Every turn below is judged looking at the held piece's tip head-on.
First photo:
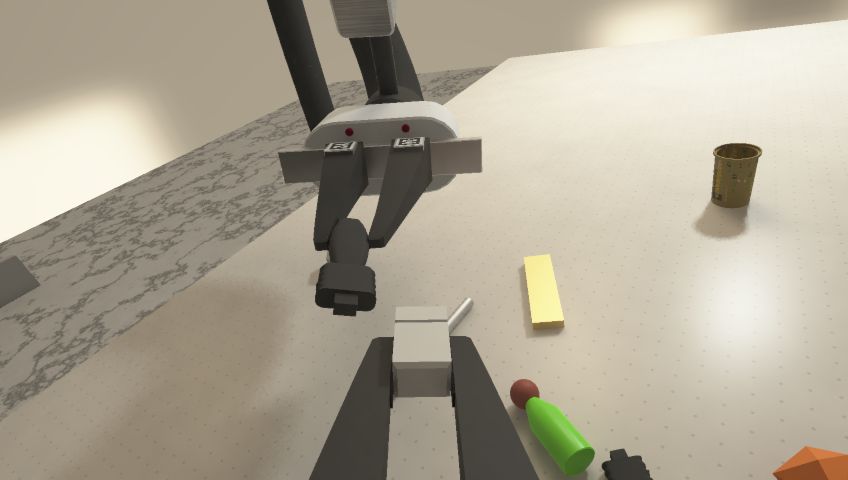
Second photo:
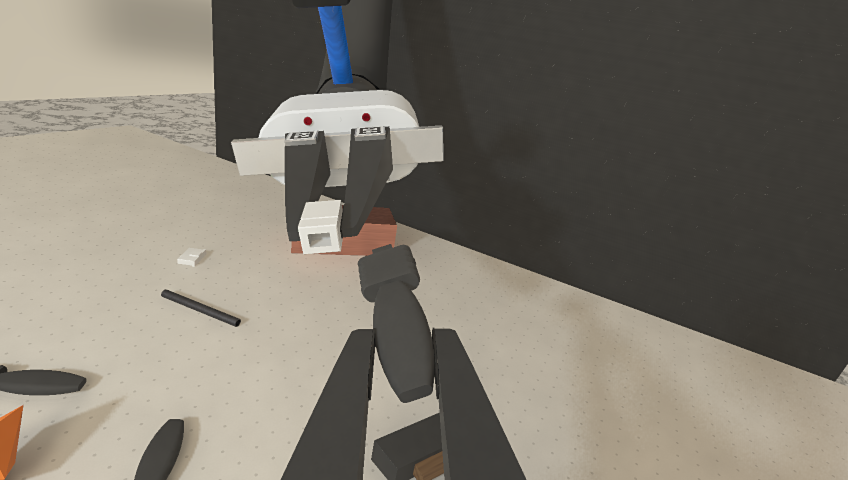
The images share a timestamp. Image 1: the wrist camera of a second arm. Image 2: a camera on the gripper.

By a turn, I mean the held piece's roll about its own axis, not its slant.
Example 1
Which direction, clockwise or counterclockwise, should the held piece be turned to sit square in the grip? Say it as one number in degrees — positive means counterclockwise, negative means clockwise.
15
